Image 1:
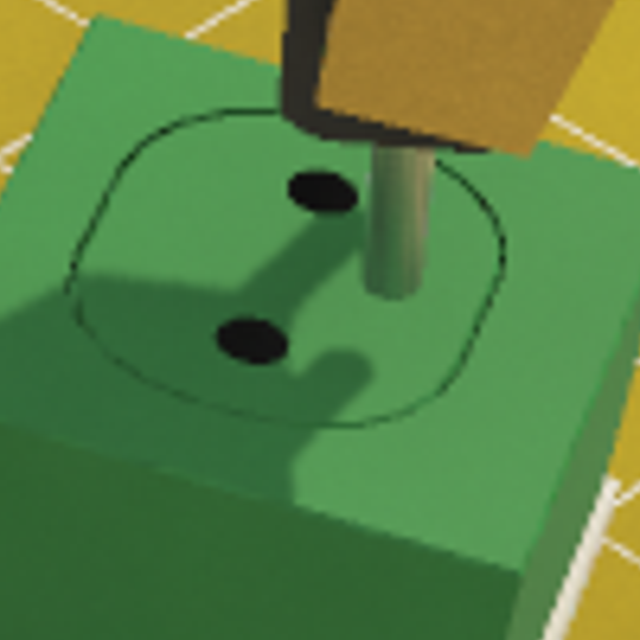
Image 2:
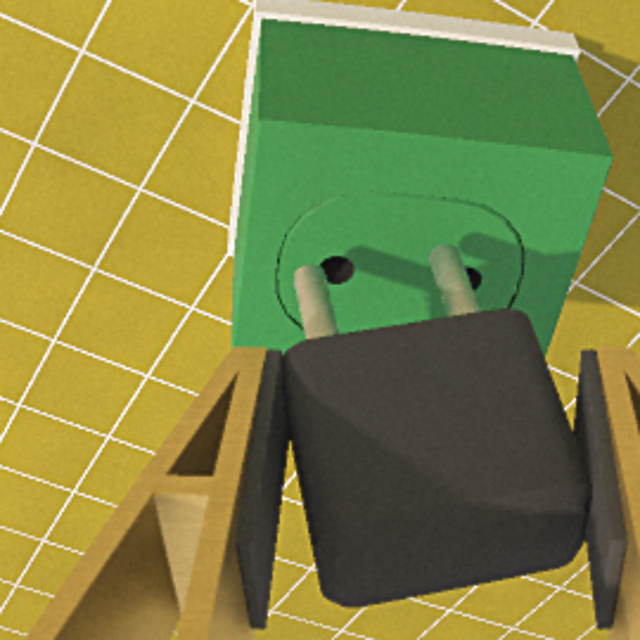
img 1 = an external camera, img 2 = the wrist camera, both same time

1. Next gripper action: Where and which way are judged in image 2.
Swing the grasped power plug's tail end 7° left and 7° toward the camera, pivoting on its tip. Roll it 11° clockwise, as seen from its tail end. Shift the grasped power plug 3 mm right and 7 mm away from the camera. Then push it straight in.
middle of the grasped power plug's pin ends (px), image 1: (403,190)
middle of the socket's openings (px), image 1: (288,265)
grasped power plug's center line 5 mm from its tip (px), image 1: (407,140)
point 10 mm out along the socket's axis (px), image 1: (312,155)
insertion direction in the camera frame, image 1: [-0.06, 0.70, 0.72]
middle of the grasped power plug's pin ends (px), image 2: (376,262)
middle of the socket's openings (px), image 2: (400,275)
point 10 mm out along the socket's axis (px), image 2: (406,320)
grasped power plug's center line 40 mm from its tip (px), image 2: (443,500)
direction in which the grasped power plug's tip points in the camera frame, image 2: [-0.23, -0.75, 0.62]
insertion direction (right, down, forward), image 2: [-0.10, -0.69, 0.71]
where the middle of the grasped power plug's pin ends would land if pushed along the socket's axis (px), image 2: (373,238)
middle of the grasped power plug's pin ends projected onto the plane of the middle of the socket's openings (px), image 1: (389,250)

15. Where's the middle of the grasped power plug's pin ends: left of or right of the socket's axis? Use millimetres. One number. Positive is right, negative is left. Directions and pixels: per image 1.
7

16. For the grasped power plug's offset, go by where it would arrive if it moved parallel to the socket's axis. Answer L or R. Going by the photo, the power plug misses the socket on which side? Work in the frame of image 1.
R

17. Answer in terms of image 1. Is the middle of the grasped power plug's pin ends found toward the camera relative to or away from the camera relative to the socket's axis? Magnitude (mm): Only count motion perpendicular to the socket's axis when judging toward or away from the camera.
away, 4 mm

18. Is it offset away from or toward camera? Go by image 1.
Away
